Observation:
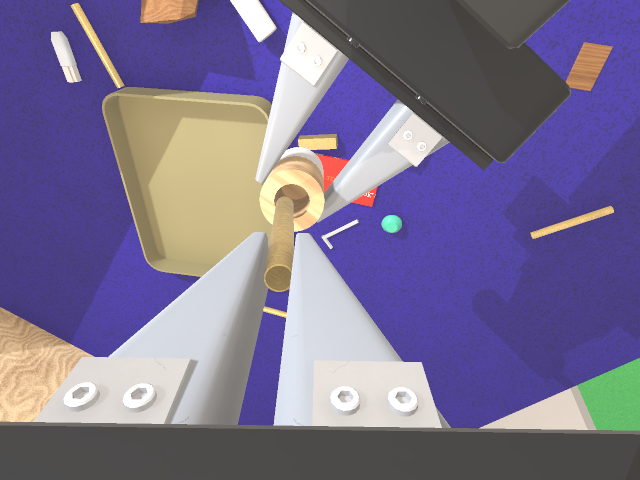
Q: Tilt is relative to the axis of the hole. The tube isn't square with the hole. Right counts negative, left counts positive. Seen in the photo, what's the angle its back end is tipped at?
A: -3°
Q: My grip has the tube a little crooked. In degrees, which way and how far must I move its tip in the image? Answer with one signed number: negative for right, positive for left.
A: -3°
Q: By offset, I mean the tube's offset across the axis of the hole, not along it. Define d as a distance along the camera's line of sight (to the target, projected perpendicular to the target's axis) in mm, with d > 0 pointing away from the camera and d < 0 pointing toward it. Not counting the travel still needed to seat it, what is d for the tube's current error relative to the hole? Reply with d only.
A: 1
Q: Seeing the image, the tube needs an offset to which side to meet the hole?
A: The right
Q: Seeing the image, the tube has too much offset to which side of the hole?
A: The left
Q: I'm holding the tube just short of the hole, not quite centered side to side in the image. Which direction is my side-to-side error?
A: Leftward.
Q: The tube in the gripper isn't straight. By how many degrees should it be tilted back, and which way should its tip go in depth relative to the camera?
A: 4°, tip toward the camera
